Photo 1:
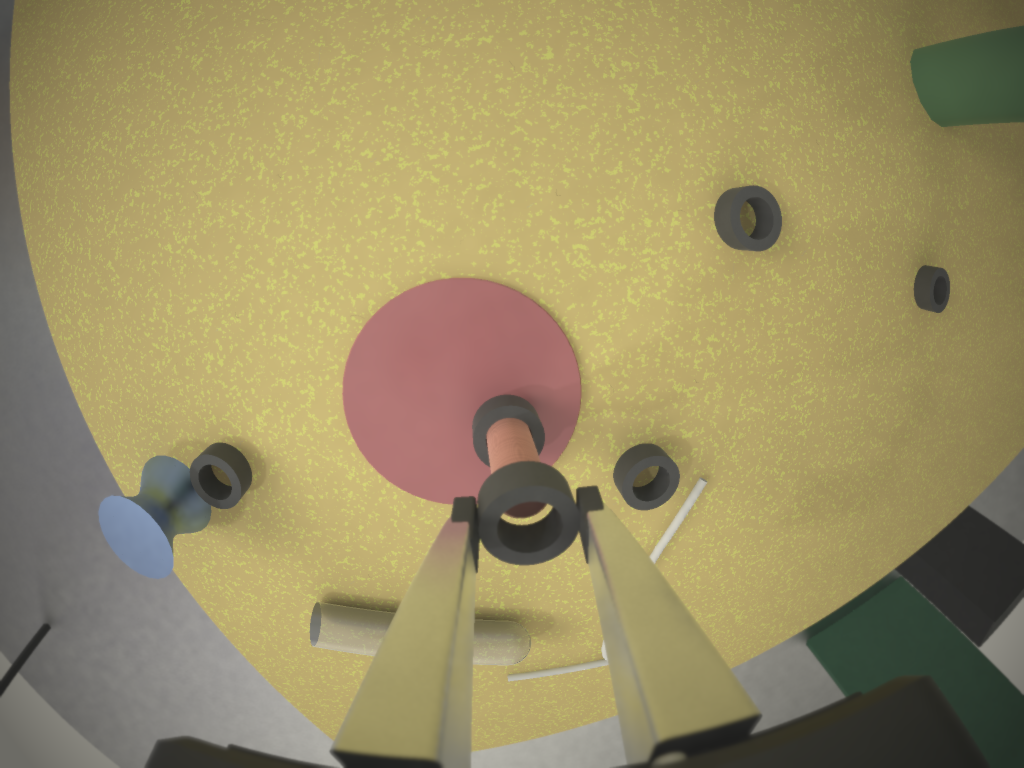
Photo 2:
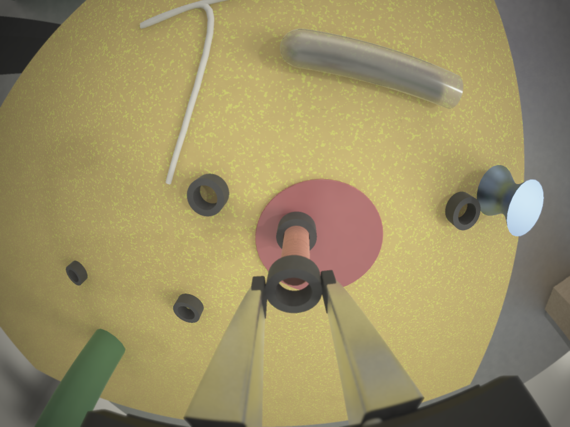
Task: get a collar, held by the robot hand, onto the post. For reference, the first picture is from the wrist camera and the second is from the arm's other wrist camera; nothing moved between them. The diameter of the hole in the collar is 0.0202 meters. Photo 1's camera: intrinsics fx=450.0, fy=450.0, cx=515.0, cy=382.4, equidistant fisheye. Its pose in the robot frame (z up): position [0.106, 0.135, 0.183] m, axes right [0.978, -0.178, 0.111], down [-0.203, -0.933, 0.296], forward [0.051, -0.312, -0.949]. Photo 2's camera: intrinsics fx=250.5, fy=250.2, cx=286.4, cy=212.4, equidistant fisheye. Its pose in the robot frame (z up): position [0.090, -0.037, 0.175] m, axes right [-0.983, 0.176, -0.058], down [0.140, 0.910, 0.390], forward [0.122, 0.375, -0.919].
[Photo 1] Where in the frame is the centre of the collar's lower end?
(524, 500)
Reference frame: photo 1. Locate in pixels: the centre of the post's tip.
(523, 497)
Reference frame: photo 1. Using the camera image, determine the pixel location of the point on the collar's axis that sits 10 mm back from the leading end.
(528, 518)
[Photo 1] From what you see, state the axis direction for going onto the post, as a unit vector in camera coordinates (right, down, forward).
[-0.11, -0.30, 0.95]
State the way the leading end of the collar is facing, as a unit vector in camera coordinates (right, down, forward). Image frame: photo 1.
[-0.10, -0.34, 0.93]
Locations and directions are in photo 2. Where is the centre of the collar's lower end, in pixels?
(294, 277)
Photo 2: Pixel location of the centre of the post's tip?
(294, 275)
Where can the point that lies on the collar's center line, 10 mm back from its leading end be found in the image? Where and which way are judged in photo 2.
(293, 287)
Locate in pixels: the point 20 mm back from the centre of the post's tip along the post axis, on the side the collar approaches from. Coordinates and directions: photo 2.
(293, 297)
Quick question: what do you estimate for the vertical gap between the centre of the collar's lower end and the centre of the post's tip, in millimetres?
2
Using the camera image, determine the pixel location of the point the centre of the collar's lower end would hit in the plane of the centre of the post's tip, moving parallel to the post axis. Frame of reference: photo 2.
(294, 275)
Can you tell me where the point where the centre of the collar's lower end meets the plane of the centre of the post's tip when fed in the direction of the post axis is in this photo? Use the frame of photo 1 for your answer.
(523, 497)
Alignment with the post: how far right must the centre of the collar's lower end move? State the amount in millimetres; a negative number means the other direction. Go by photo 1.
0
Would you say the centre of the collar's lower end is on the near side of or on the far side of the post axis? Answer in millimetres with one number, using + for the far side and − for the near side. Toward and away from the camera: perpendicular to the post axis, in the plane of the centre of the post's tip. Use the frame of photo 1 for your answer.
0
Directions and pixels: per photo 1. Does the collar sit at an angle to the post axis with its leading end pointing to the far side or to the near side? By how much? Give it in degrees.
3° to the near side
